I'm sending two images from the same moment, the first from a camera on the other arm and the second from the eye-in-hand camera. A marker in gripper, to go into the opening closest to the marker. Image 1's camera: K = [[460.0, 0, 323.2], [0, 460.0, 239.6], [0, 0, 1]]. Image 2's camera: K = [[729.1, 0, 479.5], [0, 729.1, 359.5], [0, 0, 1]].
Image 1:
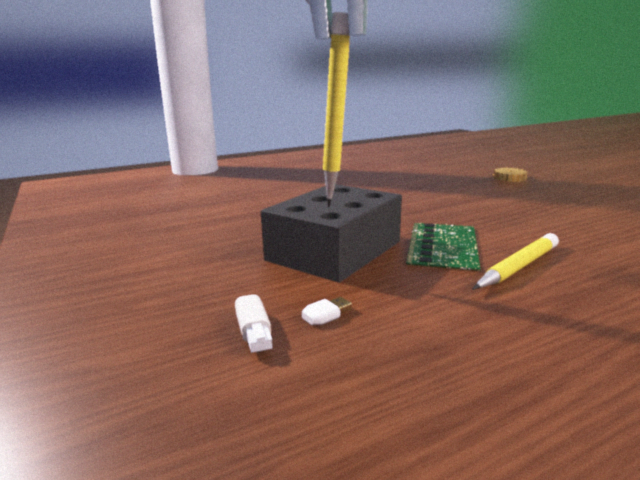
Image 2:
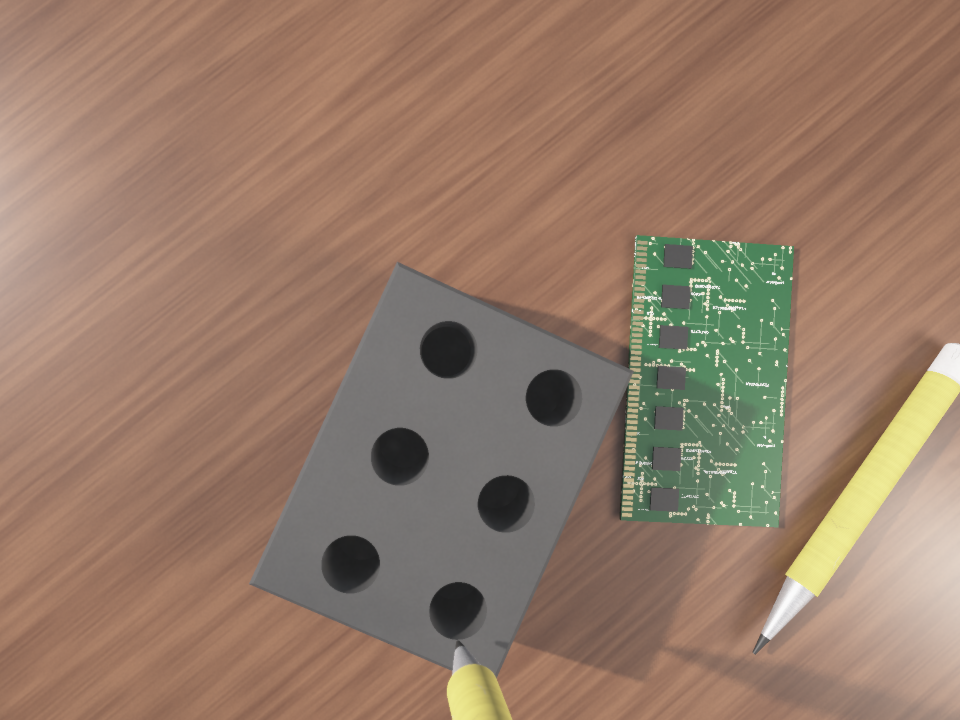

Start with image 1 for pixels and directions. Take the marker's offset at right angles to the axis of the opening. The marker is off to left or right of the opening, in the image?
Left
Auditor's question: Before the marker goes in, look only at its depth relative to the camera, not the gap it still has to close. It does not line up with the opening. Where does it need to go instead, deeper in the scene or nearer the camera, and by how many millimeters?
Deeper in the scene, 5.5 mm
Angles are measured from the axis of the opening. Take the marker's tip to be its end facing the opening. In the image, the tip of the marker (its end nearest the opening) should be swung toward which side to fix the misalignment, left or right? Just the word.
right
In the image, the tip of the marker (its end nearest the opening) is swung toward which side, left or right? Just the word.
left
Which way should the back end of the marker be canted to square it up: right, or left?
It should be canted left.
